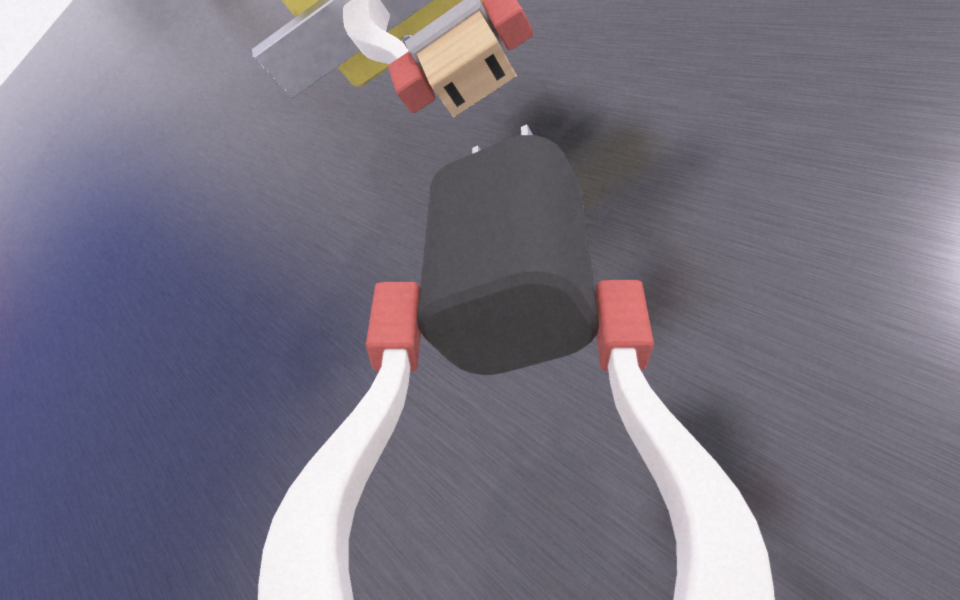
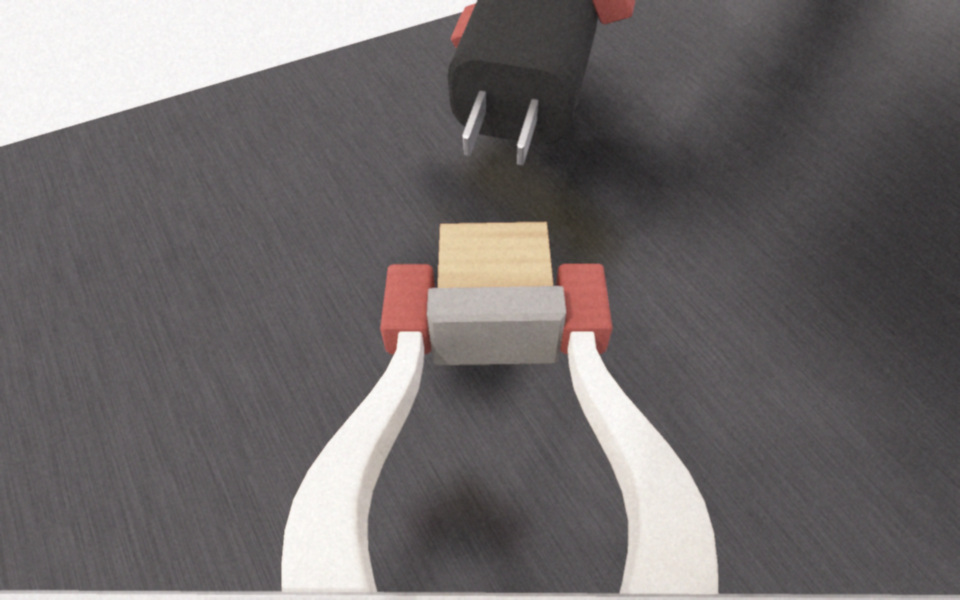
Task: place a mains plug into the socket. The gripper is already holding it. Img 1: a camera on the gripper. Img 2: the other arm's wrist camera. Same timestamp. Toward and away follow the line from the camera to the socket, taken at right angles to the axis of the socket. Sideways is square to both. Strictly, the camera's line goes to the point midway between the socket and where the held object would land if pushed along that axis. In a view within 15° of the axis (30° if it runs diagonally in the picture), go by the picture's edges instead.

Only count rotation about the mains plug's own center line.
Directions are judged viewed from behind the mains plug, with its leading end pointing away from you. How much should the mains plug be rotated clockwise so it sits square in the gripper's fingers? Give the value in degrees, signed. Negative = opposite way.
26.2
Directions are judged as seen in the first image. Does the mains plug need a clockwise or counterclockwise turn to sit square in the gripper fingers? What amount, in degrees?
clockwise, 26.2°
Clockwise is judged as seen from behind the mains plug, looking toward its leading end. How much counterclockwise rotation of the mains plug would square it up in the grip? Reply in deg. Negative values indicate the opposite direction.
-26.2
